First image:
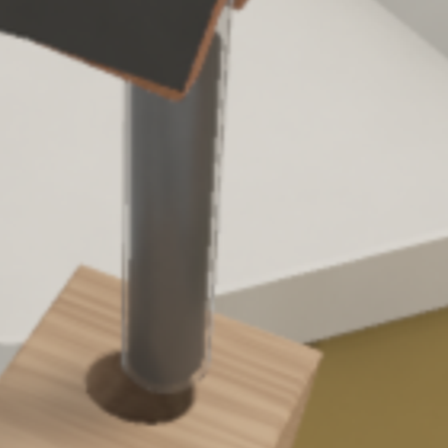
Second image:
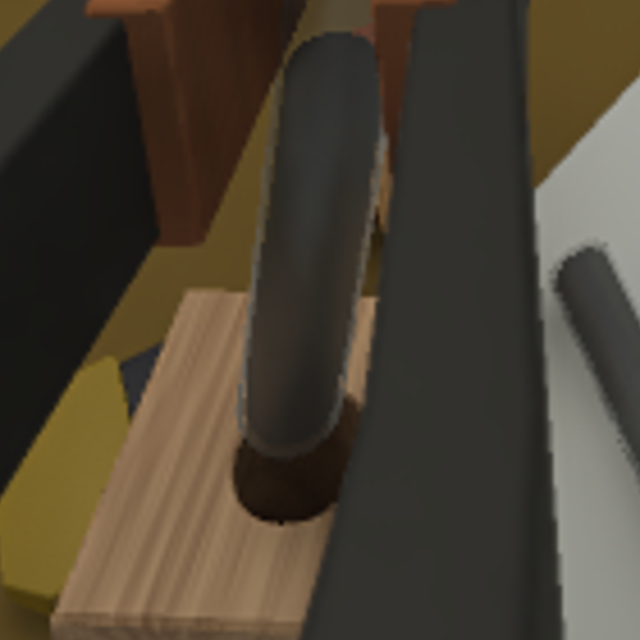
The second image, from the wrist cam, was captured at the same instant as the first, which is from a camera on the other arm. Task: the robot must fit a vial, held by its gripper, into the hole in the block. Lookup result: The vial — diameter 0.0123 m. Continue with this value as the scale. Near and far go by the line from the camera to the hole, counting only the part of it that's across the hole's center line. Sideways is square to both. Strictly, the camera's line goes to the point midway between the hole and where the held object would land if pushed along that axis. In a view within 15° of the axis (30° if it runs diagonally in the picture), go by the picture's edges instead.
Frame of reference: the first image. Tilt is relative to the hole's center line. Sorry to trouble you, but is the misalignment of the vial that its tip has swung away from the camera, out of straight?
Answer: Yes
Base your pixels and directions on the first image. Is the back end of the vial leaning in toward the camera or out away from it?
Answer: toward
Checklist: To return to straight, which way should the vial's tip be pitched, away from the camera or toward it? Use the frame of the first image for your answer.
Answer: The tip should be pitched 11.0° toward the camera.
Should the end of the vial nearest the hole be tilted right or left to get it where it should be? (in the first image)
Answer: left
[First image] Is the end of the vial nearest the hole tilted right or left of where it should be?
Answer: right
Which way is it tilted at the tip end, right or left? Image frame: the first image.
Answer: right
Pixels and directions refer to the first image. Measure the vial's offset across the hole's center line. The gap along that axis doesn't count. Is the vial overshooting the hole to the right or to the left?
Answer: right
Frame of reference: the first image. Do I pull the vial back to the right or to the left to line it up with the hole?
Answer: left
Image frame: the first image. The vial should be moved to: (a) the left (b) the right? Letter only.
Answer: a
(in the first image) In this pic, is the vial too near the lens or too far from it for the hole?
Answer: Too far
